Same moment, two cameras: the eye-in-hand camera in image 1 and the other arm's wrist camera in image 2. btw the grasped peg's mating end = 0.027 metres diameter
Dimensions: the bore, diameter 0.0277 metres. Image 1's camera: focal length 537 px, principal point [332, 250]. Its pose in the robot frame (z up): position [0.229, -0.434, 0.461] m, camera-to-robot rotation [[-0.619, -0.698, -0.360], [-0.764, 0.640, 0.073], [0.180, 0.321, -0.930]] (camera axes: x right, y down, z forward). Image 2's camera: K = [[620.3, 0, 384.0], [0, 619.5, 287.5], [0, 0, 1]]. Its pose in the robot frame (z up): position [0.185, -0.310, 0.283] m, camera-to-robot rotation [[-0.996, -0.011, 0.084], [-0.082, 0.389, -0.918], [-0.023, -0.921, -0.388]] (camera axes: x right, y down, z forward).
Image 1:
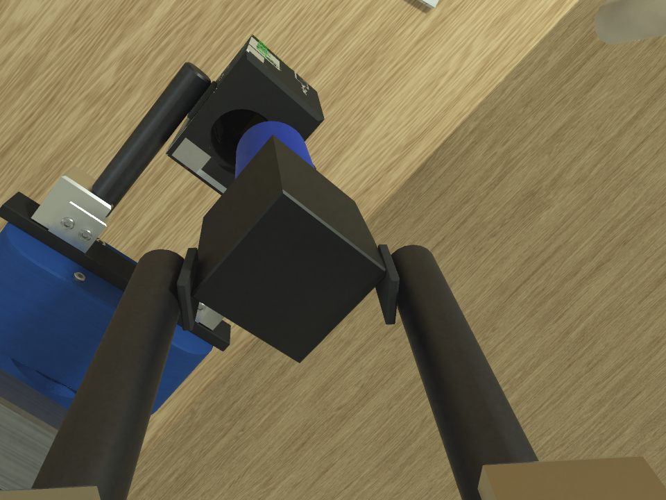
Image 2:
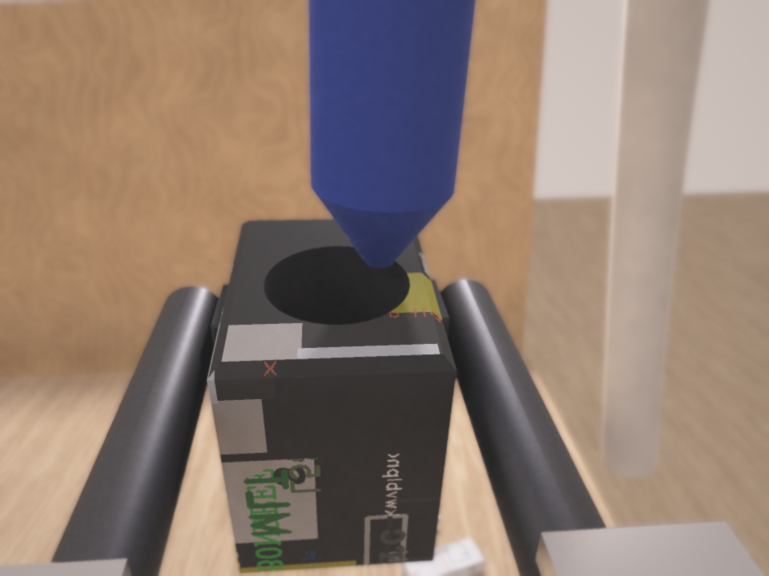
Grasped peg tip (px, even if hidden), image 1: [270, 145]
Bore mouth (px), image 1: [243, 143]
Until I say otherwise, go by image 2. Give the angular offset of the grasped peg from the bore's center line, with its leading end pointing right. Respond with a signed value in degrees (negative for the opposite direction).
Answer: -1
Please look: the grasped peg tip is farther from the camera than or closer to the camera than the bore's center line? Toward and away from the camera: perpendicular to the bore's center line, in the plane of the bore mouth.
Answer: Farther
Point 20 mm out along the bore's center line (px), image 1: [240, 159]
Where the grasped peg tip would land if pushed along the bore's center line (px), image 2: [378, 262]
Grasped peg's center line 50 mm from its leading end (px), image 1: [276, 187]
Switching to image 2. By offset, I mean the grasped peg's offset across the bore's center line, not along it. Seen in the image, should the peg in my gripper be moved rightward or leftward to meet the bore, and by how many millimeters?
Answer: Leftward, 8.1 mm
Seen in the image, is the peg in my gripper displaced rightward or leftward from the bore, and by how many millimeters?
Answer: Rightward, 8.1 mm
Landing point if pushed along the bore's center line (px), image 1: [270, 144]
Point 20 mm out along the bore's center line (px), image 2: [336, 184]
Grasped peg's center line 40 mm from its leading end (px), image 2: [389, 50]
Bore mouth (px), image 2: [337, 281]
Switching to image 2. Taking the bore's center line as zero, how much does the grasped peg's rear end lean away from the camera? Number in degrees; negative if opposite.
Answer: 4
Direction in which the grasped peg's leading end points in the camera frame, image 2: [-0.05, 0.87, 0.49]
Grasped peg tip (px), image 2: [378, 261]
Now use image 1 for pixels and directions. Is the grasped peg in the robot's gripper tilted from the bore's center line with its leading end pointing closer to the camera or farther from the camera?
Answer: Farther
